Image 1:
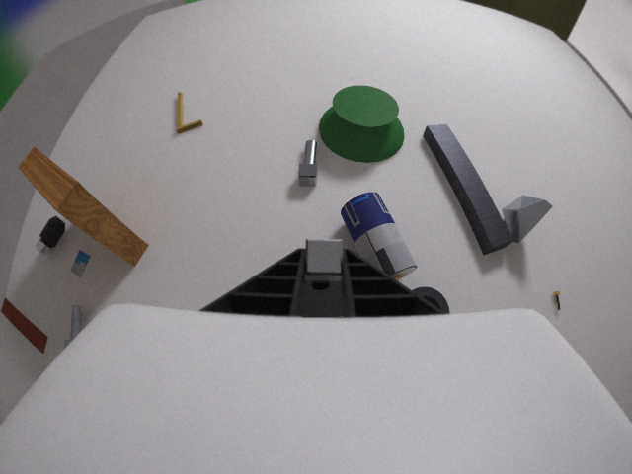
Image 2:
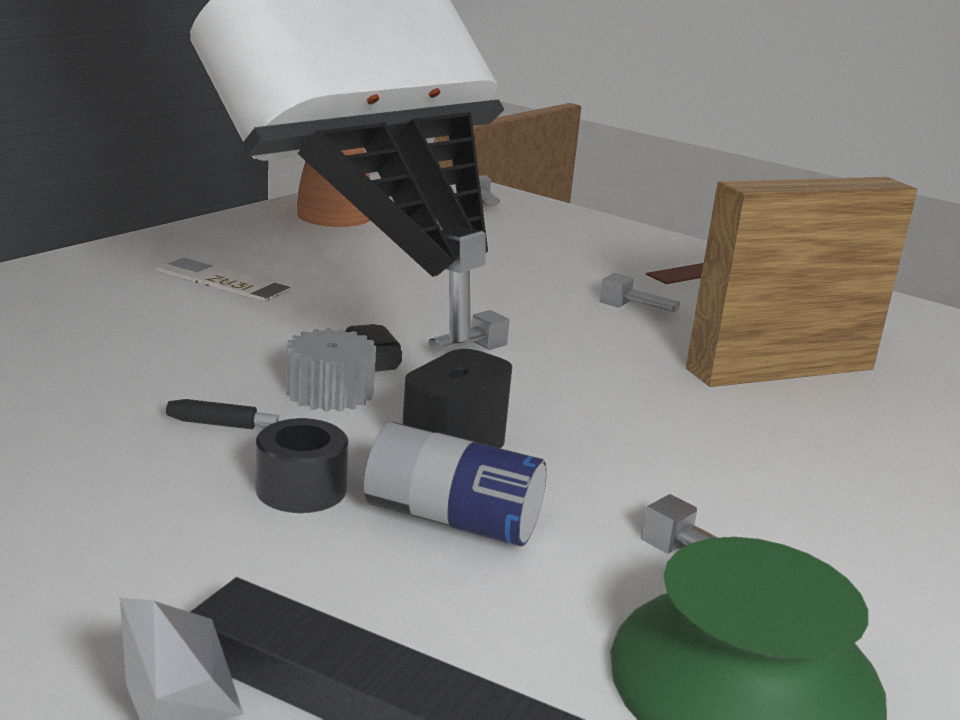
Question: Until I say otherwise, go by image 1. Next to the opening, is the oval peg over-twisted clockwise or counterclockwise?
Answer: clockwise

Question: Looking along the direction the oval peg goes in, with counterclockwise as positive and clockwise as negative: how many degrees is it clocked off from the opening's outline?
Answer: -9°

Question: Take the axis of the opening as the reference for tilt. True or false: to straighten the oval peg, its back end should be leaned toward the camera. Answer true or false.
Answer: false
